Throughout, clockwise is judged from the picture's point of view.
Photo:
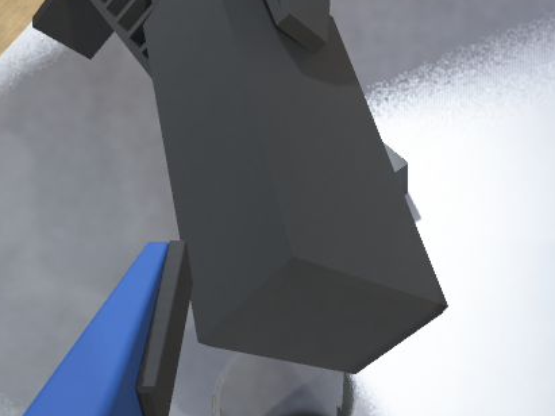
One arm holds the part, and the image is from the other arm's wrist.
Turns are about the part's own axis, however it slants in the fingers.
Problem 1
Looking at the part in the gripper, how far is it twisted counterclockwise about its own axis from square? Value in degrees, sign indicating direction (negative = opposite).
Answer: 6
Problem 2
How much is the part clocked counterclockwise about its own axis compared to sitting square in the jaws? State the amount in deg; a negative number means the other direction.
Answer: 6
